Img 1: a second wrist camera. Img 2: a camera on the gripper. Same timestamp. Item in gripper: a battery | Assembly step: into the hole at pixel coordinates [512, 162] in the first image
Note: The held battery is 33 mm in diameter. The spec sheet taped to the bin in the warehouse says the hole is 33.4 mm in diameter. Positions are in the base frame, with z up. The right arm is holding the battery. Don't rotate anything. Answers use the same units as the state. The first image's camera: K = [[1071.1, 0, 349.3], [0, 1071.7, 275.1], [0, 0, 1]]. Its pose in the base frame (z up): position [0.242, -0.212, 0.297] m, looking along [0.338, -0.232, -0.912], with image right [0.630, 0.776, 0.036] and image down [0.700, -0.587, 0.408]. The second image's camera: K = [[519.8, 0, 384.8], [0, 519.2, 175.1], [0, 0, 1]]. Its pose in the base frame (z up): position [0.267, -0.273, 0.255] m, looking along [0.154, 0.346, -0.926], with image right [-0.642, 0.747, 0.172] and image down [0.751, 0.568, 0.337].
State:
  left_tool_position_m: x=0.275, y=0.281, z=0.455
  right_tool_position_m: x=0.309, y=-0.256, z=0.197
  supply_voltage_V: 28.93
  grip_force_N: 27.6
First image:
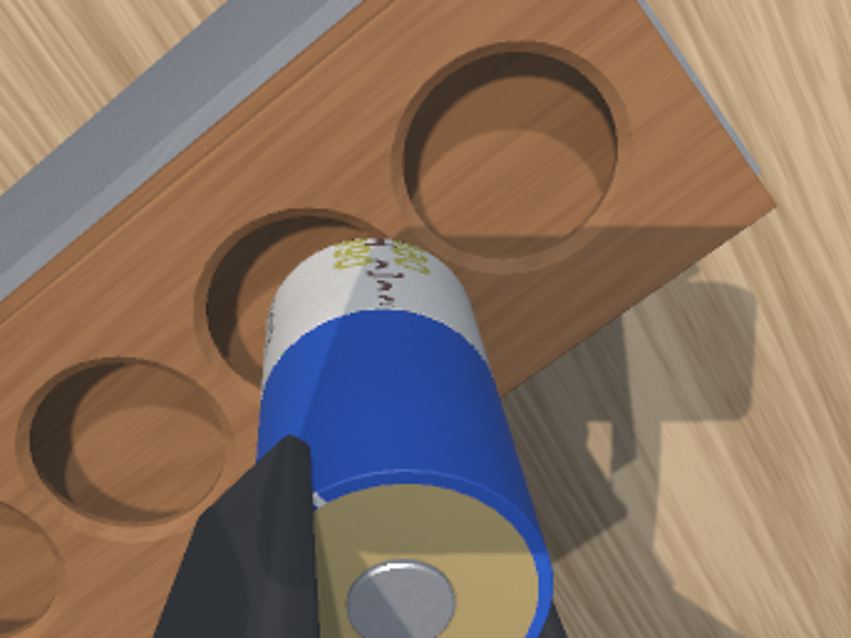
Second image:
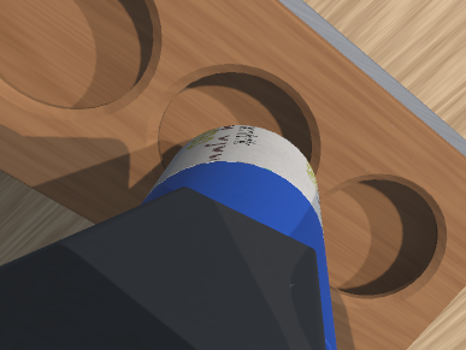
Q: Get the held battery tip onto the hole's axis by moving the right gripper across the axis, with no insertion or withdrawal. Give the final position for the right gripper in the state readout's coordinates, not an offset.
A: x=0.302, y=-0.222, z=0.197
